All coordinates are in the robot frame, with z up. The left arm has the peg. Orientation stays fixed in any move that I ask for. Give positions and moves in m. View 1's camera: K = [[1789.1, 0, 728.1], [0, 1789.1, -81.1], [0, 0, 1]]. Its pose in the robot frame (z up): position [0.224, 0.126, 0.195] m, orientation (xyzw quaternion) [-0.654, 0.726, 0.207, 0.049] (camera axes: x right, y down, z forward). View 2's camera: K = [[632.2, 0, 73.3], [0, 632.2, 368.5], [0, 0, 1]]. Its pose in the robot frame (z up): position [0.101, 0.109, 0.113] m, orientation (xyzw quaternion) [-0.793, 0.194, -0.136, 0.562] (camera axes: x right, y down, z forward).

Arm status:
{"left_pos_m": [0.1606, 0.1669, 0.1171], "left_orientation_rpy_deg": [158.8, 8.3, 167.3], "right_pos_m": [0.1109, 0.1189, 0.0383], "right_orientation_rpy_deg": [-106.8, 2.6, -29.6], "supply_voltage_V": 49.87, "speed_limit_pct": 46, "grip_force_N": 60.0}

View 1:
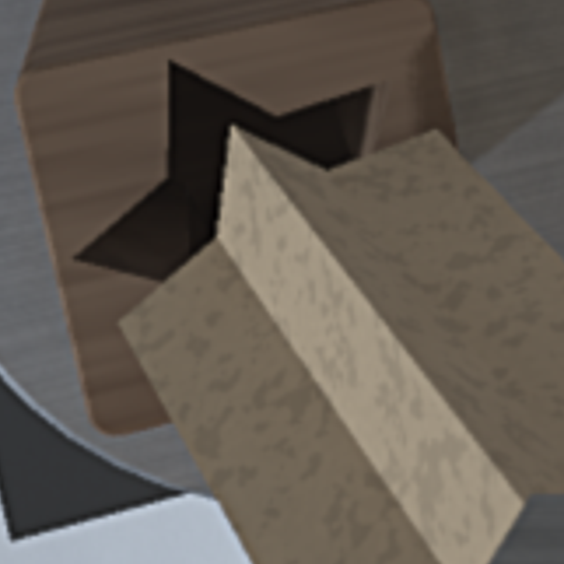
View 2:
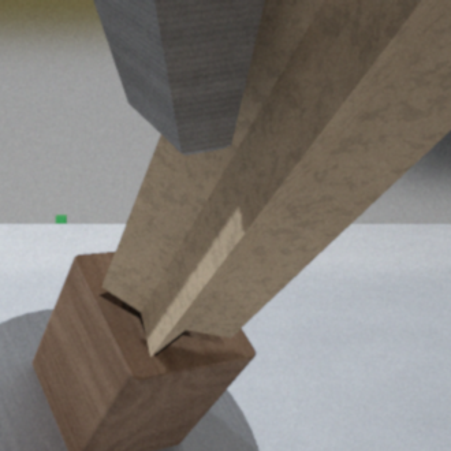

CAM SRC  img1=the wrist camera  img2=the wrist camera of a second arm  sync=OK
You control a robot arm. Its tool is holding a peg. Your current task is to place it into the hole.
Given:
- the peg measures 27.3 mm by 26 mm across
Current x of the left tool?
0.1606 m
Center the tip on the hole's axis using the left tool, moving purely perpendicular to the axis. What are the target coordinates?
[0.1629, 0.1686, 0.1184]
